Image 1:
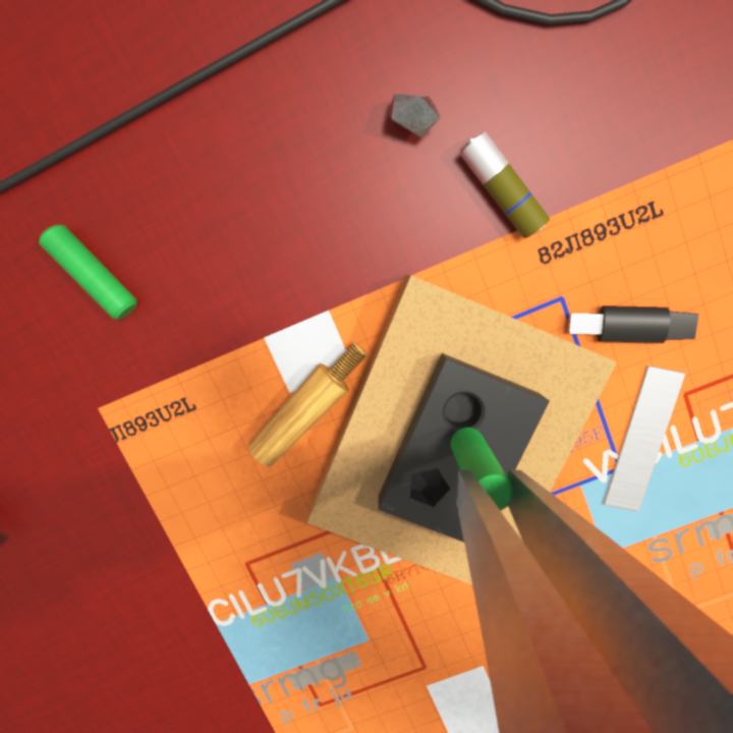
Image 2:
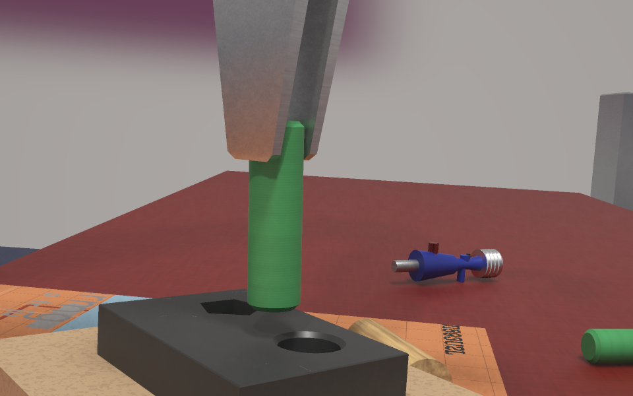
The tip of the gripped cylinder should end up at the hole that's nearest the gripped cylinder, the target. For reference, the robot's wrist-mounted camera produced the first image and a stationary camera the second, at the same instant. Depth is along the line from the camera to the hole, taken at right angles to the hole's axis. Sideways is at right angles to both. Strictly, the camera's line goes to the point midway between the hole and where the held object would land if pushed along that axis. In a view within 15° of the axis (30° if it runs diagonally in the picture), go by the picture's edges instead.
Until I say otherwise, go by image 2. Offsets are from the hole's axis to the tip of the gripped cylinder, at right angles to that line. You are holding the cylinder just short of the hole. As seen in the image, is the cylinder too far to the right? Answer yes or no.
No

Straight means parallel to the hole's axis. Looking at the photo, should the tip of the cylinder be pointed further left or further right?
It should be pointed further left.

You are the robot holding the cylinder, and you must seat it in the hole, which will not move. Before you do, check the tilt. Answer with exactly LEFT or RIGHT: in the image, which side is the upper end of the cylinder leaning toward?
LEFT

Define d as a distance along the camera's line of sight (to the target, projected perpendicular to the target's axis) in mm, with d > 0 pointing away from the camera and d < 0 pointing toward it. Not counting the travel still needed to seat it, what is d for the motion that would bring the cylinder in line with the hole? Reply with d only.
-5

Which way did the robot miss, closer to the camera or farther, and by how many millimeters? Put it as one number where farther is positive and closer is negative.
+5 mm

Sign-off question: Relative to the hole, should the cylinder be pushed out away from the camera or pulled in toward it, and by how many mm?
In toward the camera, 5 mm
